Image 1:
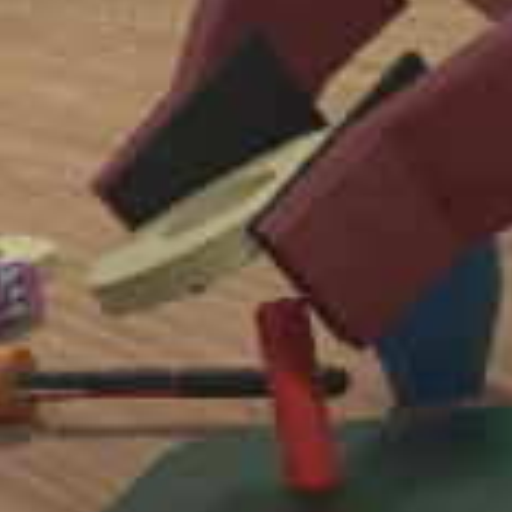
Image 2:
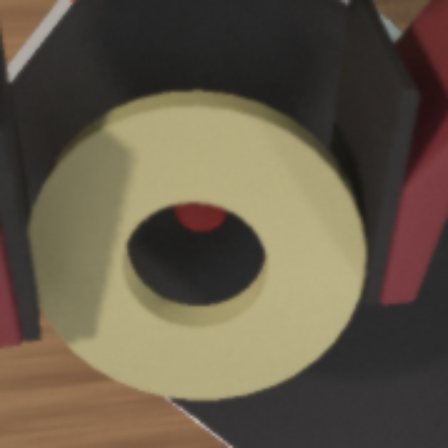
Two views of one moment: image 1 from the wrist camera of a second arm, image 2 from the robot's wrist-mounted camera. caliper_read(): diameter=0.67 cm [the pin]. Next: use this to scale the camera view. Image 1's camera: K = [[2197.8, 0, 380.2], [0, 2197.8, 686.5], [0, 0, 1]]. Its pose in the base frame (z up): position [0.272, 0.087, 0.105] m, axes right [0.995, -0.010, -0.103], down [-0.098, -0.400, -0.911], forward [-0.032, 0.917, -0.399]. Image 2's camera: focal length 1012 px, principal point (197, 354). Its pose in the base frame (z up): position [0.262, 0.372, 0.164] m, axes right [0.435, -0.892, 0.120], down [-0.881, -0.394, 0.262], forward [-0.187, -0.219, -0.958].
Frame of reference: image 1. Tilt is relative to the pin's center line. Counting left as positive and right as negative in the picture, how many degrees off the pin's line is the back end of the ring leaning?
18°
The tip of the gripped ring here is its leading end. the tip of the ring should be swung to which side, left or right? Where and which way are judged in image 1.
left
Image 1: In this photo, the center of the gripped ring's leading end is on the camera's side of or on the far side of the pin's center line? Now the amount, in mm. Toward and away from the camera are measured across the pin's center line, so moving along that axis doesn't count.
0.0 mm
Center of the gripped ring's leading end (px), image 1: (236, 237)
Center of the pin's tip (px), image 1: (279, 303)
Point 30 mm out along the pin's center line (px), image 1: (231, 52)
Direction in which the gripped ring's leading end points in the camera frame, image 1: [0.47, 0.80, 0.36]
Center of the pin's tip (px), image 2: (202, 204)
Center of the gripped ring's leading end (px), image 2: (196, 247)
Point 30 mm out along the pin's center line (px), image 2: (227, 260)
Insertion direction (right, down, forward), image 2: [-0.07, -0.32, 0.95]
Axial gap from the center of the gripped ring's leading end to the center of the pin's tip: 8.9 mm
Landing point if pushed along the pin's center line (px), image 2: (191, 231)
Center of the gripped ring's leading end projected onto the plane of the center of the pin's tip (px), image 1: (251, 308)
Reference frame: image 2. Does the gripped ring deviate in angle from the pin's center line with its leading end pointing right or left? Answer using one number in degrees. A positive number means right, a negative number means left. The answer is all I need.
7
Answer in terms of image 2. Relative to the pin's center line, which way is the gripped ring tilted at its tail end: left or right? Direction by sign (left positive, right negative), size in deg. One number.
7
